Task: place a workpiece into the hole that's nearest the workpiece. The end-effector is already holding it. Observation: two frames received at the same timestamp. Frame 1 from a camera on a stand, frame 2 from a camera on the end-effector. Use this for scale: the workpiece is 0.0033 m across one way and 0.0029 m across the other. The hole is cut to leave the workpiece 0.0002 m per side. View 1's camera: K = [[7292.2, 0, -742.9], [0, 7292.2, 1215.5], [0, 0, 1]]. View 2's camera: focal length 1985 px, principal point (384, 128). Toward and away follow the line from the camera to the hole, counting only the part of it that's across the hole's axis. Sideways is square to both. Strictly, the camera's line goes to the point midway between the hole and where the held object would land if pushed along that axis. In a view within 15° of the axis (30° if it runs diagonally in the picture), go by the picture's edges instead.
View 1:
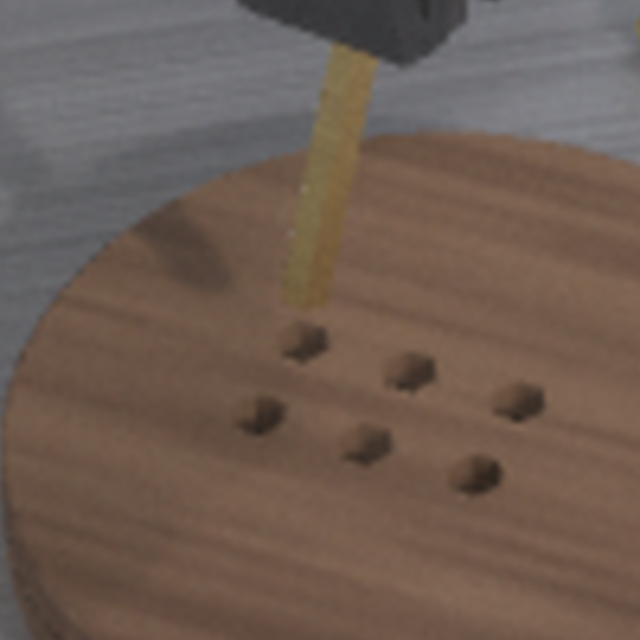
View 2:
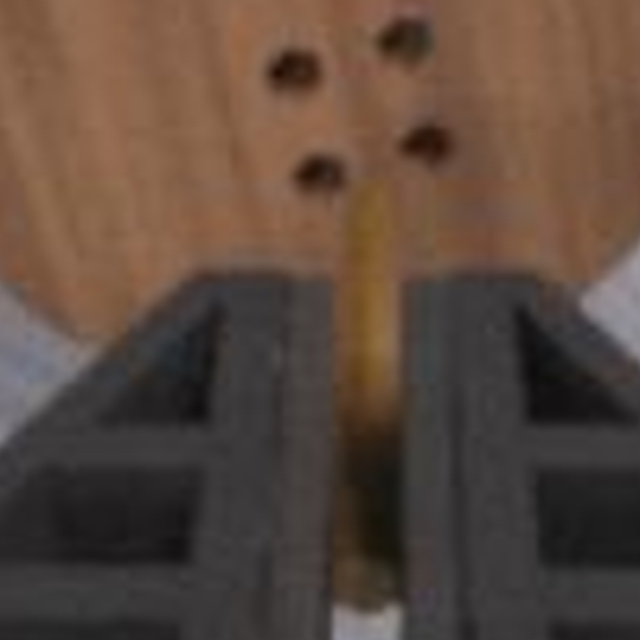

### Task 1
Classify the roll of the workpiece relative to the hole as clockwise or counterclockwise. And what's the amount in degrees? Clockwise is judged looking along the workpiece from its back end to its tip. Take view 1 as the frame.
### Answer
Hard to tell from this view: somewhere between 22 deg clockwise and 6 deg counterclockwise. I'd look again from closer, or from another side.
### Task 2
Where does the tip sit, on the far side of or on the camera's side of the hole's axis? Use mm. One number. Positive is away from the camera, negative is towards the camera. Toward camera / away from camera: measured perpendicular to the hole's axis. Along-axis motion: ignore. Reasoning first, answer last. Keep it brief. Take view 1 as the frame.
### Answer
View 1: tip at (303, 297), hole at (302, 341)
View 2: tip at (369, 201), hole at (320, 179)
Let g be the gap along the axis, d the offset away from view 1's camera, and s the offset to the right in view 1
s ≈ 0.2 mm
In view 1 it looks 2.7 mm out along the axis: 0.71 g + 0.71 d = 2.7
In view 2 it looks 2.1 mm across the axis (right is positive): -0.96 d - 0.28 s = 2.1
Solving: g = 6.0 mm, d = -2.2 mm
So: -2.2
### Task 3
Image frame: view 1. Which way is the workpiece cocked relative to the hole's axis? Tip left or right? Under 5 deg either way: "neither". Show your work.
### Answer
Tip at (303, 297)
10 mm back along its center line: (330, 167)
If it were straight, that would be at (299, 181)
The difference has a component of 32.2 px right
At about 16.47 px/mm, that's 32.2 / 16.47 = 2.0 mm
Its back end leans asin(2.0 / 10) = 12° that way, so its tip points left
So: left
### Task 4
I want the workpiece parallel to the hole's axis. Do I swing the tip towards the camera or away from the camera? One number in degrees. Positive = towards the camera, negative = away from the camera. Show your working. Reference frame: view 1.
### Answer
Tip at (303, 297)
10 mm back along its center line: (330, 167)
If it were straight, that would be at (299, 181)
The difference has a component of 15.6 px away from the camera
At about 11.37 px/mm, that's 15.6 / 11.37 = 1.4 mm
Its back end leans asin(1.4 / 10) = 8° that way, so its tip points towards the camera
So: -8
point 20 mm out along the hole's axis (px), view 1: (292, 109)
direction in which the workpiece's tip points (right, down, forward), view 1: [-0.06, 0.71, 0.70]
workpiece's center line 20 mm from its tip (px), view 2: (368, 368)
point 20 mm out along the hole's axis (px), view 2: (397, 353)
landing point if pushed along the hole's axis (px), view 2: (347, 154)
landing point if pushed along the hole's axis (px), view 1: (306, 367)
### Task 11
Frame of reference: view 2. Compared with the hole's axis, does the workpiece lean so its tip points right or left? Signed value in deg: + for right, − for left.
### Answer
11
